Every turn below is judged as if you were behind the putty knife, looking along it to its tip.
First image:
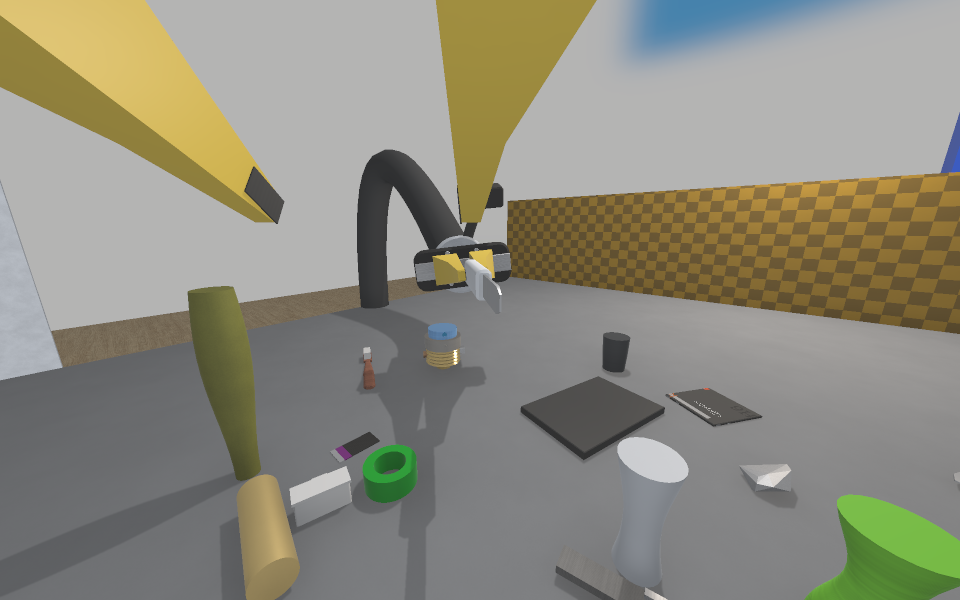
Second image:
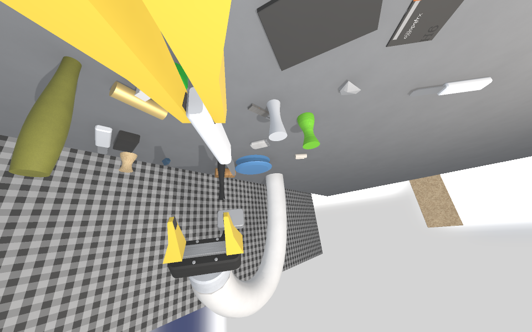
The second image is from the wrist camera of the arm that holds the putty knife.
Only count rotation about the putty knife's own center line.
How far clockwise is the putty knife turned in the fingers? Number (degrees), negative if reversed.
-6
